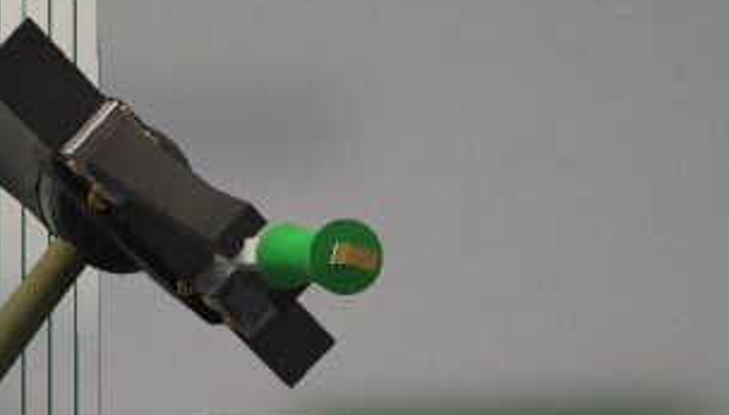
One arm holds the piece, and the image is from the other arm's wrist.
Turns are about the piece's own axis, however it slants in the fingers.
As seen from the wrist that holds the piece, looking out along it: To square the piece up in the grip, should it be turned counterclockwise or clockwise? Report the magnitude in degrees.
31° counterclockwise
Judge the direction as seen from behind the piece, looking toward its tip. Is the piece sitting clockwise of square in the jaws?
yes
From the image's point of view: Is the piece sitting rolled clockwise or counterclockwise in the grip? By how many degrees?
31° counterclockwise
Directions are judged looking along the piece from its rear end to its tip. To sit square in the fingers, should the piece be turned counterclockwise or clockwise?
counterclockwise
